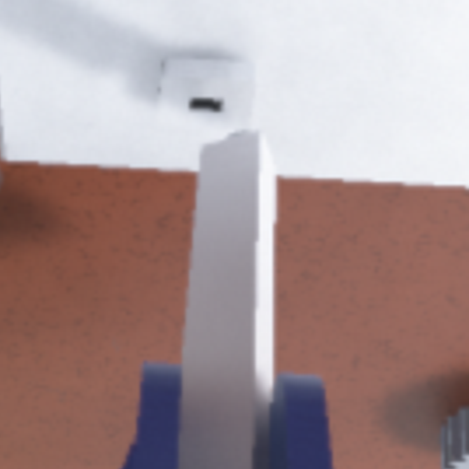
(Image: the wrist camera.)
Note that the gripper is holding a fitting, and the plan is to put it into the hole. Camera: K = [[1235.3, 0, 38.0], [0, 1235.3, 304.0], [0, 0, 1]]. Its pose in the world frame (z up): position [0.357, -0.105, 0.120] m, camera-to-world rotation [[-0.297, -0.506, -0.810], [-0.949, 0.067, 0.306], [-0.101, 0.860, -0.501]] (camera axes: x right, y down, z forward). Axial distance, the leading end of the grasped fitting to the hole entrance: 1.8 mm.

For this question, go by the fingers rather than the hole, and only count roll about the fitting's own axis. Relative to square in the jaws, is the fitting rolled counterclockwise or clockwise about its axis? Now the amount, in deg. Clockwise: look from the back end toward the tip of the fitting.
Unclear from this view: somewhere between 8° clockwise and 37° counterclockwise. I'd look again from closer, or from another side.
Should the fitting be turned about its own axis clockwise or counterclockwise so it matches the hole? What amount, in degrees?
Hard to tell from this view: probably between 35° clockwise and 10° counterclockwise. A closer look or another angle would help.
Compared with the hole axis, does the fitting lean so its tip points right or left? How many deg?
right, 1°
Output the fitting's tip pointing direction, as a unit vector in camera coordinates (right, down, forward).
[0.15, -0.65, 0.74]
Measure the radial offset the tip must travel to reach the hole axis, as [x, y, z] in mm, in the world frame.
[4.8, 3.6, 0.0]
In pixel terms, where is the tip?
(238, 134)
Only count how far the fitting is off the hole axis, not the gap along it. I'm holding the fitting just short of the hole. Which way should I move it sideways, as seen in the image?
Left.
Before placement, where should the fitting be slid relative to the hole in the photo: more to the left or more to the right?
It should be slid more to the left.
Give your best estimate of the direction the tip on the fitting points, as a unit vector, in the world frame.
[-0.31, 0.04, -0.95]
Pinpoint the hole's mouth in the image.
(206, 104)
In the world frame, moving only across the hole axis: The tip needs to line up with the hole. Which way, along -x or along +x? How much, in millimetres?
+x, 4.8 mm
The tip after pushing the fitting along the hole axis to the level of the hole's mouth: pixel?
(239, 124)
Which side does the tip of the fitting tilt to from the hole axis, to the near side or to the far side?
far side
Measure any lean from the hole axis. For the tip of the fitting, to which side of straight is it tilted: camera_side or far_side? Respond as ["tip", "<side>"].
["tip", "far_side"]
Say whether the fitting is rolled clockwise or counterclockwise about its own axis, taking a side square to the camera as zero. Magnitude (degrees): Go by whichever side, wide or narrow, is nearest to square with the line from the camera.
Hard to tell from this view: probably between 10° clockwise and 35° counterclockwise. I'd look again from closer, or from another side.
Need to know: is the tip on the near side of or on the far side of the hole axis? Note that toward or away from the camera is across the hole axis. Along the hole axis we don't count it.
far side
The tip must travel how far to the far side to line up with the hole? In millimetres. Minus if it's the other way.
-4.0
